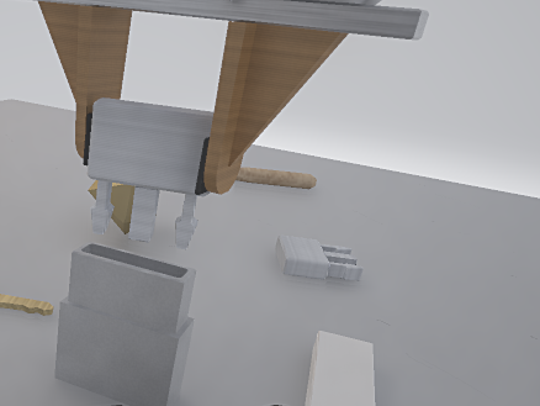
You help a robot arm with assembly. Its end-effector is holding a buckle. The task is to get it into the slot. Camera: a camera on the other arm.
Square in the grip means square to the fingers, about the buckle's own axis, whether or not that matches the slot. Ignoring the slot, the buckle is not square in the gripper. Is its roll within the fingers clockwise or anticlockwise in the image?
Anticlockwise
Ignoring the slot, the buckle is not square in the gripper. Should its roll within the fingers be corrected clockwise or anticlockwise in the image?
Clockwise
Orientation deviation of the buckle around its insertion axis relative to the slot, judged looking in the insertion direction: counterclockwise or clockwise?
counterclockwise
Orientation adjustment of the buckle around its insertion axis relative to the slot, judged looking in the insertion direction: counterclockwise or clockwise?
clockwise
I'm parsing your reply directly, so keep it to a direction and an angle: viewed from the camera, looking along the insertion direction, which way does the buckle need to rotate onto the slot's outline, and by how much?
clockwise 12°
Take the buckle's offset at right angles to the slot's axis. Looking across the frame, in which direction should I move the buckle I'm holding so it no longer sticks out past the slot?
To the left.
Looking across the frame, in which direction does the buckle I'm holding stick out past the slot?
To the right.
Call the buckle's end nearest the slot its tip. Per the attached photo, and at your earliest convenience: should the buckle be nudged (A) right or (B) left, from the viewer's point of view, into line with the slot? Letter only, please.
B
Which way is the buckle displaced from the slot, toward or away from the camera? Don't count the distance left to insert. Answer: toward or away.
away
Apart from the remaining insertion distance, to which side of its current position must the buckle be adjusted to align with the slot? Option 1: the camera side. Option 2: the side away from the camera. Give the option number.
1
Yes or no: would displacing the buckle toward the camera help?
Yes
